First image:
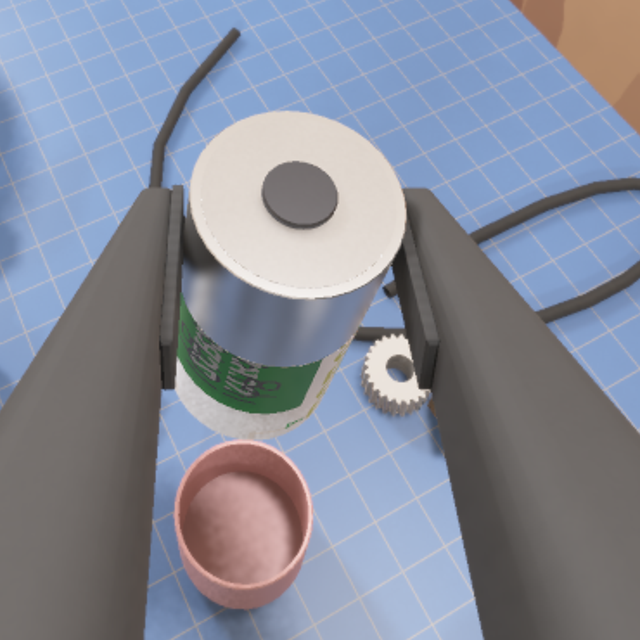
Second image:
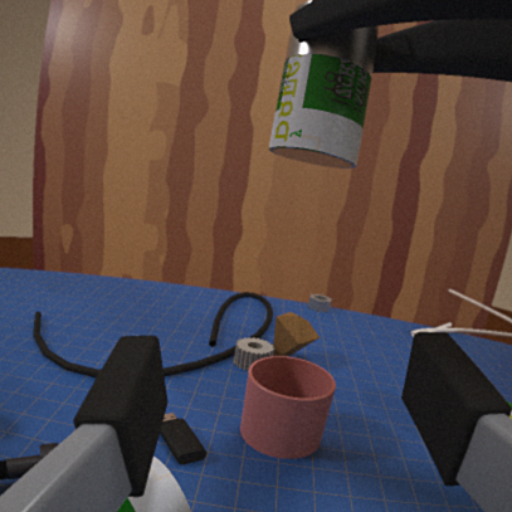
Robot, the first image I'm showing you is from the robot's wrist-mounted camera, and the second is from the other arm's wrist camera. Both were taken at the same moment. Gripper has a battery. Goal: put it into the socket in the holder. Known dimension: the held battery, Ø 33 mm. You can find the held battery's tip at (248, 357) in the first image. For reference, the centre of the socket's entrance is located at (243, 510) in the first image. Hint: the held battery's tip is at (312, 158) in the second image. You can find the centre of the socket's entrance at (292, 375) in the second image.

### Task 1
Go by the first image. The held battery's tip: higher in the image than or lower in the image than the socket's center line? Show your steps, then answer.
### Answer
Leading end at (248, 357), socket at (243, 510)
Gap along the axis ≈ 88.9 mm
Pushed straight in, it lands at (243, 481)
Its miss has a component of 29.8 px toward the top of the picture
Scale that way ≈ 3.88 px/mm
Offset = 29.8 / 3.88 = 7.7 mm
Final answer: Higher
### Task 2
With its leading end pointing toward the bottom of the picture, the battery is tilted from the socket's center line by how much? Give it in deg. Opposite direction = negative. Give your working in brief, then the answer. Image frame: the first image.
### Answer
Leading end at (248, 357)
50 mm back along its center line: (287, 233)
If it were straight, that would be at (254, 235)
The difference has a component of 2.8 px toward the top of the picture
At about 5.58 px/mm, that's 2.8 / 5.58 = 0.5 mm
Its rear end leans asin(0.5 / 50) = 1° that way, so its leading end points toward the bottom of the picture
Final answer: 1
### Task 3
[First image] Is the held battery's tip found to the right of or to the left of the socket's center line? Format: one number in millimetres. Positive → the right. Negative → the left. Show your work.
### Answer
Leading end at (248, 357), socket at (243, 510)
Gap along the axis ≈ 88.9 mm
Pushed straight in, it lands at (243, 481)
Its miss has a component of 0.1 px to the left
Scale that way ≈ 3.63 px/mm
Offset = 0.1 / 3.63 = 0.0 mm
Final answer: 0.0
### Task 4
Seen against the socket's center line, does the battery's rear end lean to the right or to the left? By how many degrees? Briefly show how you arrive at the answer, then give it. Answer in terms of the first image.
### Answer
Leading end at (248, 357)
50 mm back along its center line: (287, 233)
If it were straight, that would be at (254, 235)
The difference has a component of 33.3 px to the right
At about 6.28 px/mm, that's 33.3 / 6.28 = 5.3 mm
Its rear end leans asin(5.3 / 50) = 6° that way, so its leading end points to the left
Final answer: 6° right
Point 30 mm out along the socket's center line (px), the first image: (245, 479)
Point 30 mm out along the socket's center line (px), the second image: (305, 310)
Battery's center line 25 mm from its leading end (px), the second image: (323, 97)
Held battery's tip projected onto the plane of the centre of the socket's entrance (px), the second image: (277, 369)
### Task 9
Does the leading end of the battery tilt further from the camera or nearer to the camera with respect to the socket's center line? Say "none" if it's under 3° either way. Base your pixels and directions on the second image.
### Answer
Nearer
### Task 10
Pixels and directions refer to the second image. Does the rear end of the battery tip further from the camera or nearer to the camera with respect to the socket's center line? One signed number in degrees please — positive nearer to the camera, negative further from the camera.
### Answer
-6
